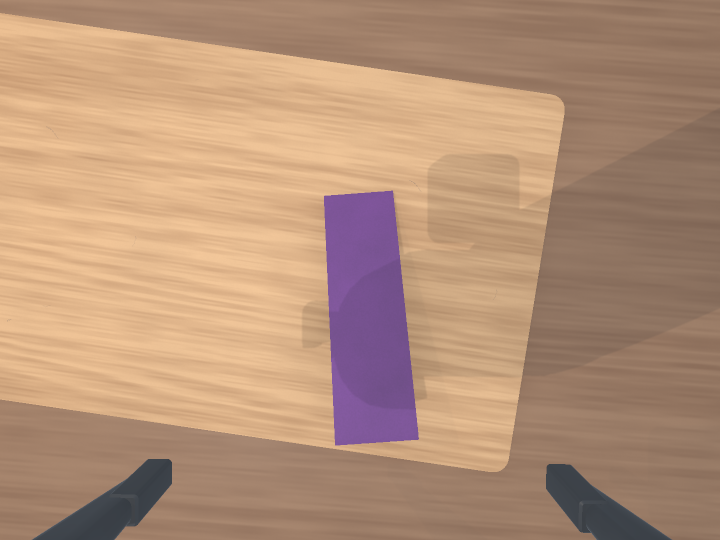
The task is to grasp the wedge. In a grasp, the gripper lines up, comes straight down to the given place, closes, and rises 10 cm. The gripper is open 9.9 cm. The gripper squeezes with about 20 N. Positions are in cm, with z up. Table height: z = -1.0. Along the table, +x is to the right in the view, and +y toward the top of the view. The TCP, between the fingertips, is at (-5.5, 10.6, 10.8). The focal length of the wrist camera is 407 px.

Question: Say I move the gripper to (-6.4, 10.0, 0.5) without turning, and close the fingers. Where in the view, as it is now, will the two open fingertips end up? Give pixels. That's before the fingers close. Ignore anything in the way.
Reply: (247, 378) and (437, 380)

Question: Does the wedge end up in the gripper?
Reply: Yes.

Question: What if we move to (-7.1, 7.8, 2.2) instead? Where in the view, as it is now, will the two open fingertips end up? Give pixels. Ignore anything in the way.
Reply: (223, 434) and (429, 436)

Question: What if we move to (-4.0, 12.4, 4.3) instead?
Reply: (278, 349) and (511, 352)
